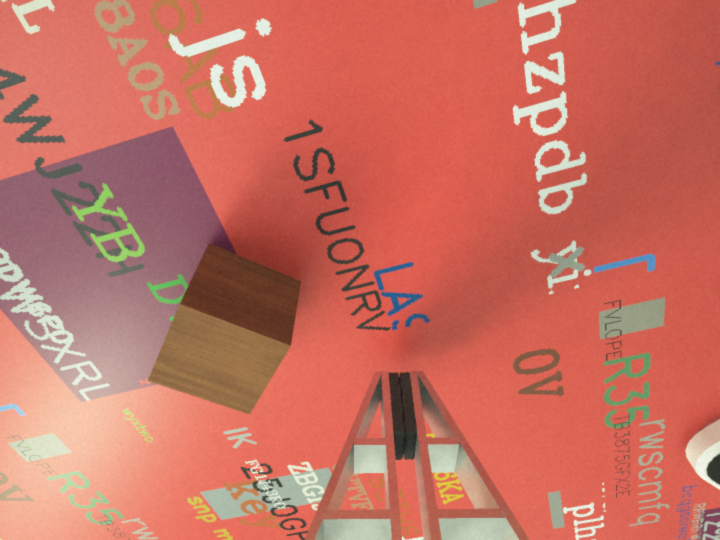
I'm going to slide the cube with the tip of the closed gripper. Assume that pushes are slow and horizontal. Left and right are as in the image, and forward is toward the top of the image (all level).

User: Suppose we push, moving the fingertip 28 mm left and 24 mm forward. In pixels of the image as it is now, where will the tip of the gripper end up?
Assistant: (272, 304)

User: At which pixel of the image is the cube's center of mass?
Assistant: (229, 327)

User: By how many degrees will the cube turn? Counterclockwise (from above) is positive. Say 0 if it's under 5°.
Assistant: 29

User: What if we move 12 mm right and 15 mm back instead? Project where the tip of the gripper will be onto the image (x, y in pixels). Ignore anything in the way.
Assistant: (443, 425)
